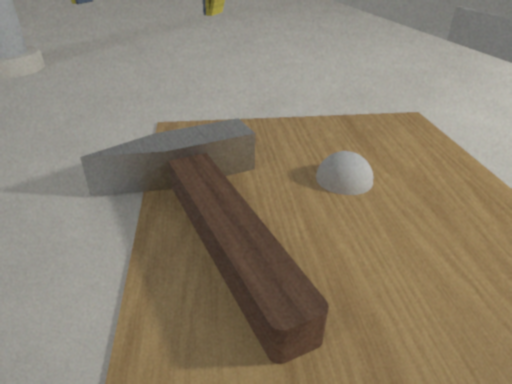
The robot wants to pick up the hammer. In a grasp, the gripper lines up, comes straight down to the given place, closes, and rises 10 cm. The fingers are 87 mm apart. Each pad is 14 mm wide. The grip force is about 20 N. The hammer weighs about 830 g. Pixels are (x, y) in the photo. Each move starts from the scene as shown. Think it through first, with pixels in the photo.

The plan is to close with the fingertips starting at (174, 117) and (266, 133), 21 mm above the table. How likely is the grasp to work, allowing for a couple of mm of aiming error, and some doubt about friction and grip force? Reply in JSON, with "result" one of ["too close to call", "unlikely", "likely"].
Way in: clear.
The fingers overlap it by 11 mm from their tips.
They only catch its edge, so the first finger pushes it aside.
Answer: {"result": "unlikely"}

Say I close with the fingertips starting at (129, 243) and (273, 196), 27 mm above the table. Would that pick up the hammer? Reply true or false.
Way in: clear.
Between the pads: nothing. They close 3 mm short of it.
Answer: false
